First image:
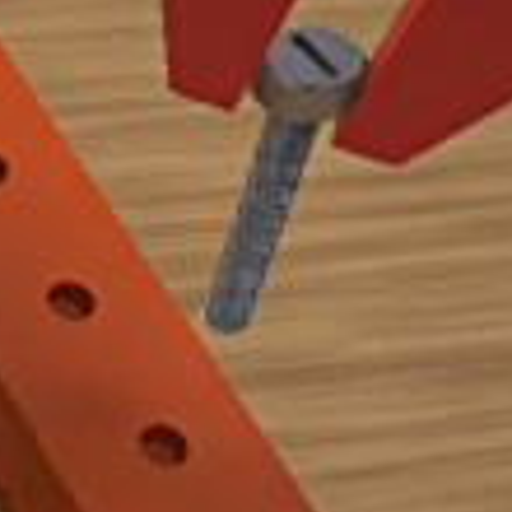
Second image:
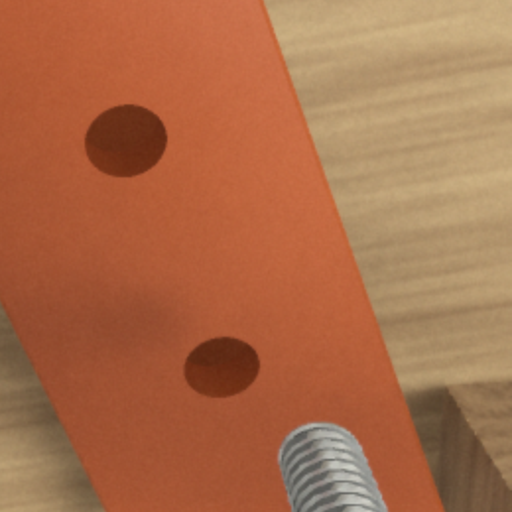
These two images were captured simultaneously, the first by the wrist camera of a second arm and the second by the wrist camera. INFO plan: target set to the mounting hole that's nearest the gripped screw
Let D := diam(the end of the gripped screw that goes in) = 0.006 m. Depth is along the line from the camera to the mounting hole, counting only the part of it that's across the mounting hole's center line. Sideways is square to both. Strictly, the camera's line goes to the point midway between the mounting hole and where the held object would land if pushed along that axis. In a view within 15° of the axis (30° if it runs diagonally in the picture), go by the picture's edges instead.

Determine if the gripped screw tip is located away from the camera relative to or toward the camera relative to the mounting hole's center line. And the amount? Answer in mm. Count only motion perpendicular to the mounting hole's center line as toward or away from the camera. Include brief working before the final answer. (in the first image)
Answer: The first image: tip at [225, 318], mounting hole at [164, 445]
The second image: tip at [319, 455], mounting hole at [221, 367]
Let g be the gap along the axis, d the offset away from the first image's camera, and s the offset to the right in the first image
s ≈ -2.6 mm
In the first image it looks 17.4 mm out along the axis: 0.61 g + 0.79 d + 0.01 s = 17.4
In the second image it looks 7.6 mm out along the axis: 0.64 g - 0.43 d + 0.63 s = 7.6
Solving: g = 19.3 mm, d = 7.2 mm
So: Away, 7.2 mm

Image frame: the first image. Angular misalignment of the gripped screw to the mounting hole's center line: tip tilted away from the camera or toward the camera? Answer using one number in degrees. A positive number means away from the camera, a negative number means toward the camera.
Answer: -3

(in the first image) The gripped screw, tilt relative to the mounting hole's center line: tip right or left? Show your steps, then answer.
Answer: Tip at [225, 318]
30 mm back along its center line: [286, 137]
If it were straight, that would be at [326, 166]
The difference has a component of 49.4 px left
At about 9.08 px/mm, that's 49.4 / 9.08 = 5.4 mm
Its back end leans asin(5.4 / 30) = 10° that way, so its tip points right
So: Right

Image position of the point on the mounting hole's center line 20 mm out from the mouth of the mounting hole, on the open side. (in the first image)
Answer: [221, 362]

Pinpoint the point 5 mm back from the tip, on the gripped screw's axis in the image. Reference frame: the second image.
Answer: [334, 498]

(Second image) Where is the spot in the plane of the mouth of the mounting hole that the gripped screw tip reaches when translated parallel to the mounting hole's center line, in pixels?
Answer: [251, 299]

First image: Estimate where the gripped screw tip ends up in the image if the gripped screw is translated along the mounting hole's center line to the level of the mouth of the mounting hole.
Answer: [170, 400]
